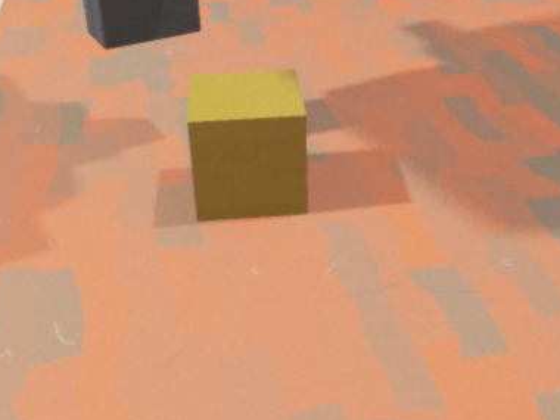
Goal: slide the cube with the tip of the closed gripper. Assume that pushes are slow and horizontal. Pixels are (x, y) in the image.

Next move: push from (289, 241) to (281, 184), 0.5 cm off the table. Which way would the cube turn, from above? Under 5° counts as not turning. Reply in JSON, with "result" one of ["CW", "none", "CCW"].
{"result": "CCW"}

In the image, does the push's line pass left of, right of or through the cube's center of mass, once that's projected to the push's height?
Right of it

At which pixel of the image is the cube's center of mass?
(247, 143)

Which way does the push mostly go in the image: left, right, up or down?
up
